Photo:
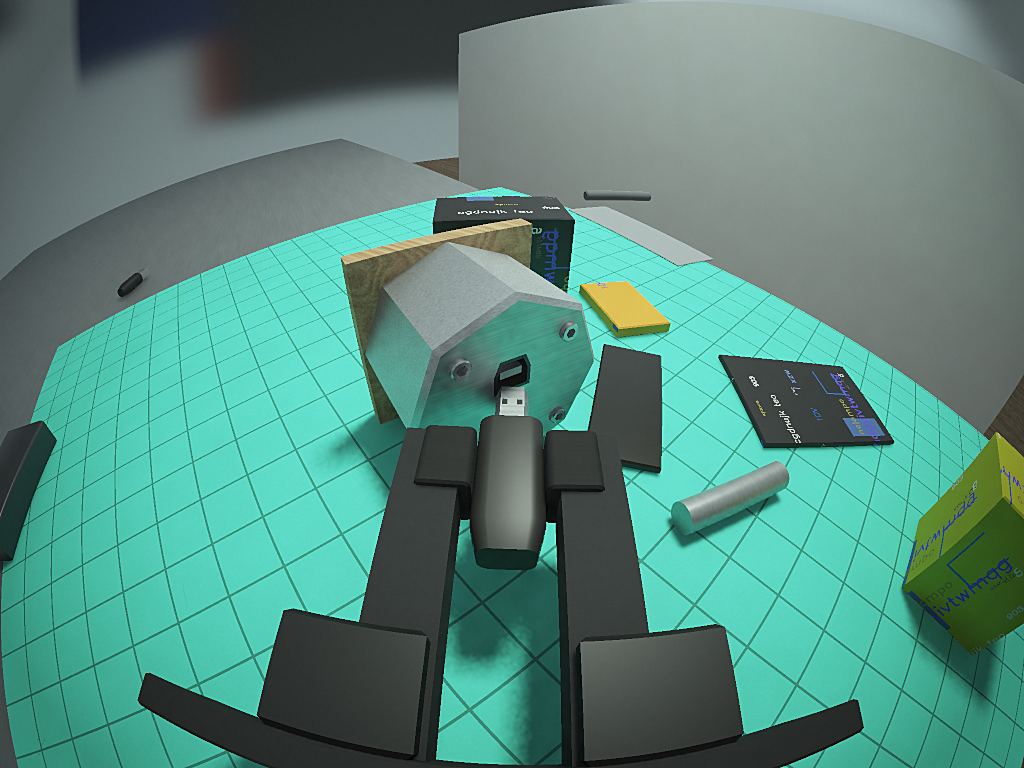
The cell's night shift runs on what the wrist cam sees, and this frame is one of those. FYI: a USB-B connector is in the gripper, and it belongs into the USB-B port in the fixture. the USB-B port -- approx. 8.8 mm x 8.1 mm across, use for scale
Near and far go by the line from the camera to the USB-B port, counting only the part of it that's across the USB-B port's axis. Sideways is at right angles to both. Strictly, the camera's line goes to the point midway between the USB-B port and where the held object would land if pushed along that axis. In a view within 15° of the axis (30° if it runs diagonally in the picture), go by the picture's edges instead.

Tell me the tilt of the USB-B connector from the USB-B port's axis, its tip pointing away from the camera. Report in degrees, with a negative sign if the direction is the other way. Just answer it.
21
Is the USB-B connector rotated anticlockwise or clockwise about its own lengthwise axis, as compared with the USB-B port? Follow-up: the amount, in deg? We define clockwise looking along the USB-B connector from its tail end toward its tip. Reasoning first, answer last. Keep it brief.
Across its tip, its midline runs from [496, 396] to [528, 397]
Matched to the USB-B port, that would run from [496, 396] to [528, 397]
So it's rolled about 0°
Answer: 0°
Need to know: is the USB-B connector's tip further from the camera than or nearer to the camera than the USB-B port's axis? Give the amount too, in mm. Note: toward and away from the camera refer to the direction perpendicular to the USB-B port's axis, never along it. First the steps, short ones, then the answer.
Tip at [512, 397], USB-B port at [512, 374]
Gap along the axis ≈ 2.3 mm
Pushed straight in, it lands at [507, 392]
Its miss has a component of 9.4 px further from the camera
Scale that way ≈ 2.52 px/mm
Offset = 9.4 / 2.52 = 3.7 mm
Answer: further, 3.7 mm
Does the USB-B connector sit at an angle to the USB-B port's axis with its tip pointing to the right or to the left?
right
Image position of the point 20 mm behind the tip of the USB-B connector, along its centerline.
[510, 458]
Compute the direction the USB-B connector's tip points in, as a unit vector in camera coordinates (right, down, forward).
[0.03, -0.63, 0.77]
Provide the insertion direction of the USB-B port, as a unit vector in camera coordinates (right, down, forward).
[-0.54, -0.56, 0.63]
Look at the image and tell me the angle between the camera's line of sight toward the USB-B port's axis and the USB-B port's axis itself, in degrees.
50°
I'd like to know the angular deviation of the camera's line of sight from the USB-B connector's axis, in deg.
41°
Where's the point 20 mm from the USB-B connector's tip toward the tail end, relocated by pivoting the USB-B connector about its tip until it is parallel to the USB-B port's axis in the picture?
[560, 449]
